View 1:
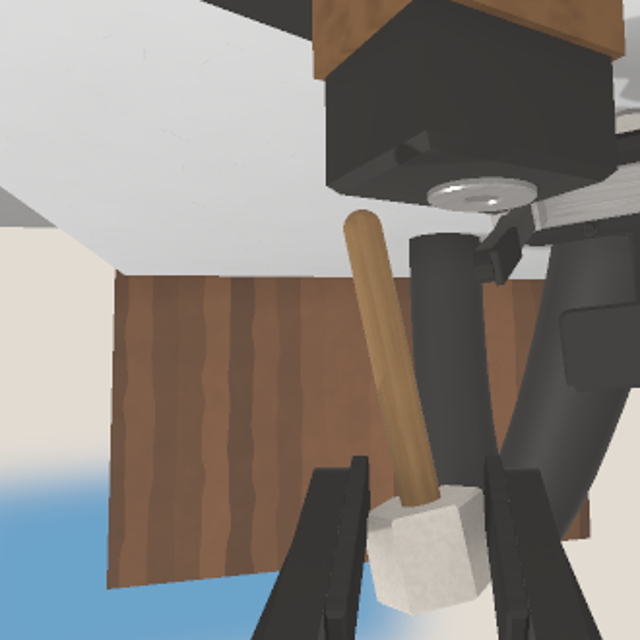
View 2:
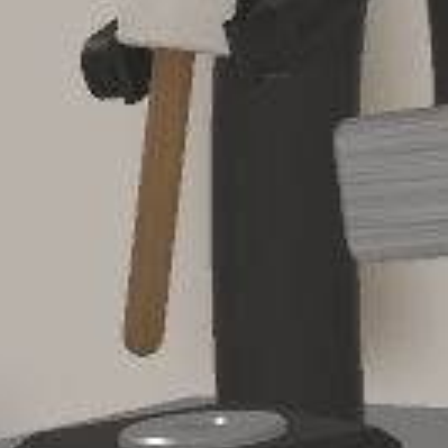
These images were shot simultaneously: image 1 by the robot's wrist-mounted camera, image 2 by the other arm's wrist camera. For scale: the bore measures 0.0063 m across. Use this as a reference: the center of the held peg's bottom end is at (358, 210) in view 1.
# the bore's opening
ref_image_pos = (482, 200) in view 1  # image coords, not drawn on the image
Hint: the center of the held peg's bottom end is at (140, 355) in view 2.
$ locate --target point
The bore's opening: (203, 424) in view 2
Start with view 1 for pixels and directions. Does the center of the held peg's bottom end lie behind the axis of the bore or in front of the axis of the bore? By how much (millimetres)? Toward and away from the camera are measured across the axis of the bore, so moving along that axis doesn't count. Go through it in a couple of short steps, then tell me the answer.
View 1: tip at (358, 210), bore at (482, 200)
View 2: tip at (140, 355), bore at (203, 424)
Let g be the gap along the axis, d the offset away from view 1's camera, and s the offset to the right in view 1
s ≈ -19.8 mm
In view 1 it looks 0.7 mm out along the axis: 0.97 g + 0.24 d + 0.02 s = 0.7
In view 2 it looks -7.9 mm across the axis (right is positive): -0.49 d + 0.87 s = -7.9
Solving: g = 5.8 mm, d = -19.0 mm
Answer: in front, 19.0 mm
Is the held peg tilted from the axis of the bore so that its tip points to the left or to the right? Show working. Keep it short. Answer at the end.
Tip at (358, 210)
50 mm back along its center line: (432, 555)
If it were straight, that would be at (363, 563)
The difference has a component of 69.4 px to the right
At about 7.19 px/mm, that's 69.4 / 7.19 = 9.7 mm
Its rear end leans asin(9.7 / 50) = 11° that way, so its tip points to the left
Answer: left
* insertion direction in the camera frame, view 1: [-0.02, -0.99, 0.10]
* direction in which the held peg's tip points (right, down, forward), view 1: [-0.22, -0.97, 0.10]
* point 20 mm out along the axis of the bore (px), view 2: (193, 253)
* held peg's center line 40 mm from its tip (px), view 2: (173, 67)
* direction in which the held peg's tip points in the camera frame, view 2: [-0.11, 0.99, 0.01]
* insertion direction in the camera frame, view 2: [0.07, 1.00, -0.06]
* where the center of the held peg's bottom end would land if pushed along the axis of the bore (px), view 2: (143, 398)
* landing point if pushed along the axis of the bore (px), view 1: (358, 172)
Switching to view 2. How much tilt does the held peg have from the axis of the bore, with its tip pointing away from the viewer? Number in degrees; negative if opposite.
6
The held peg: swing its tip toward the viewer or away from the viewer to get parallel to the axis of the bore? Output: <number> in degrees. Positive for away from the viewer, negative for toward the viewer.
-6
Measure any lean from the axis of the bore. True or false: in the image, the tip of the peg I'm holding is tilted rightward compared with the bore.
False
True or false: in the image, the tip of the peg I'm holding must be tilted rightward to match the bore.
True
